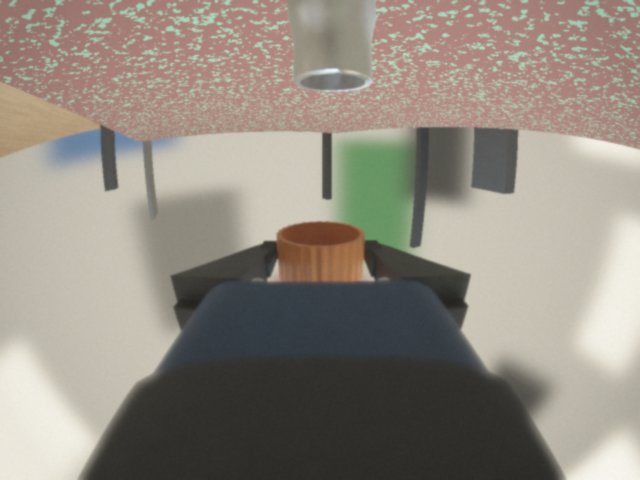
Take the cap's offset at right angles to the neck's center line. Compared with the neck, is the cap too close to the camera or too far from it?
Too close

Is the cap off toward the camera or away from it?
toward

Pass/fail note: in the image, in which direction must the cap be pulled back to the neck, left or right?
Right
